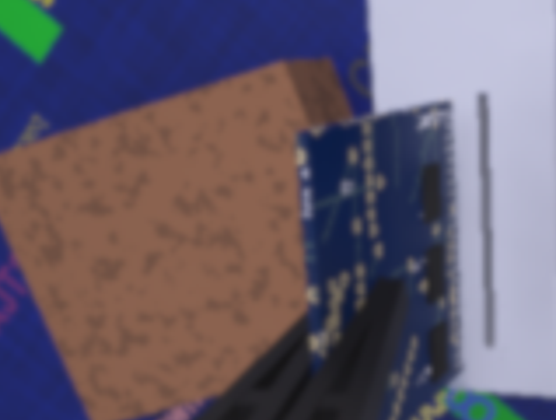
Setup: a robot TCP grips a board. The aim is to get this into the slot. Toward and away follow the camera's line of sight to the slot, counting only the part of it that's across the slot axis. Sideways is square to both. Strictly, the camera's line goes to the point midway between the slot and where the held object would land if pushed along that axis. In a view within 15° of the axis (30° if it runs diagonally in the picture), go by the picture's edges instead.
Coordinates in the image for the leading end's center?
[453, 239]
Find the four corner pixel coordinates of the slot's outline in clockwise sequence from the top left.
[477, 93], [488, 93], [495, 348], [485, 348]
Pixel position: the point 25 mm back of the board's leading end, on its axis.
[398, 271]
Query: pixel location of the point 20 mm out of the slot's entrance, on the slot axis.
[442, 245]
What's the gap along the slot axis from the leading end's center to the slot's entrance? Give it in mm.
15.0 mm
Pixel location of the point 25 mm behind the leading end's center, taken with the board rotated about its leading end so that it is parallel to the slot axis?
[386, 270]
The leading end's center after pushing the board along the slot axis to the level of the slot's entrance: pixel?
[486, 223]
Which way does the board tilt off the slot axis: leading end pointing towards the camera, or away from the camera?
Away
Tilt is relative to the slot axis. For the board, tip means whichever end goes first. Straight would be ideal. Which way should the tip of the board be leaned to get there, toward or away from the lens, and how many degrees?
Toward the lens, 4°
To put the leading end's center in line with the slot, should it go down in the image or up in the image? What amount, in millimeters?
0.2 mm down
